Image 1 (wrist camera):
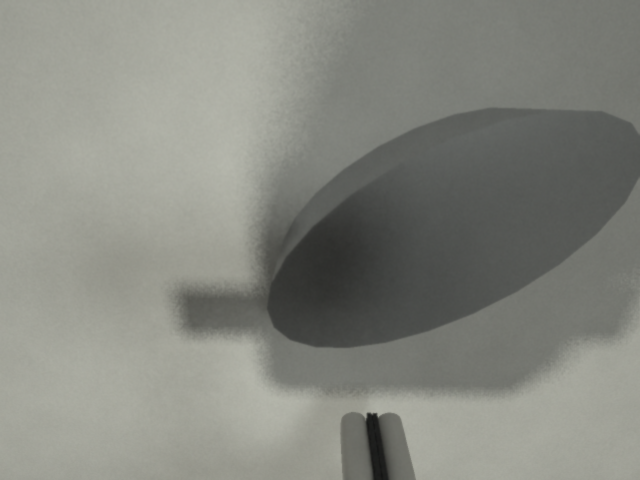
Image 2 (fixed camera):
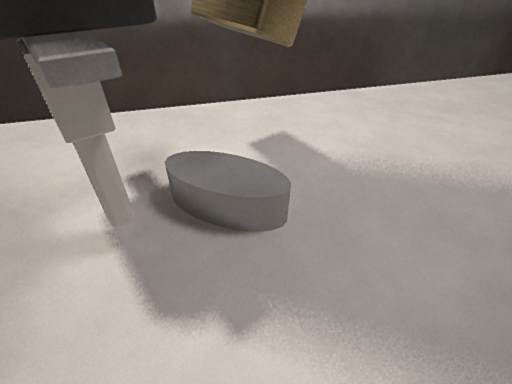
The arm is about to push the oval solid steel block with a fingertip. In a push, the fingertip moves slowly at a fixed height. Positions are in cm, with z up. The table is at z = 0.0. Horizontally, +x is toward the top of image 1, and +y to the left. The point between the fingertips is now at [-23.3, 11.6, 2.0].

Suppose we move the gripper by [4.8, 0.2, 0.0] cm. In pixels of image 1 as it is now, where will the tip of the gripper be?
[375, 282]

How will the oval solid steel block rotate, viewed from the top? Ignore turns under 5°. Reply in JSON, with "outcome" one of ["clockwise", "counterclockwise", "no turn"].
{"outcome": "clockwise"}
